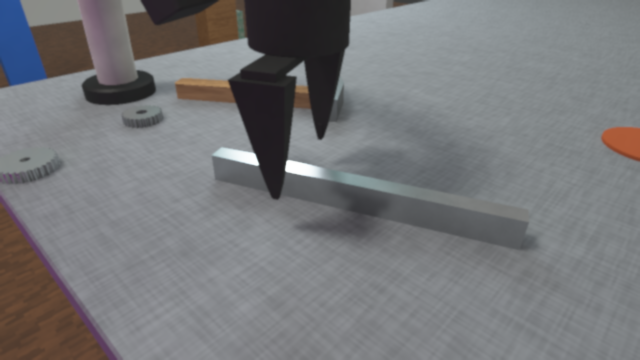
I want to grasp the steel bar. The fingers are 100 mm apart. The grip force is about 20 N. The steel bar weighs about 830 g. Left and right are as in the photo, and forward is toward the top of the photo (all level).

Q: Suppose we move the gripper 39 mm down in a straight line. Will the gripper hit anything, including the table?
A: Yes
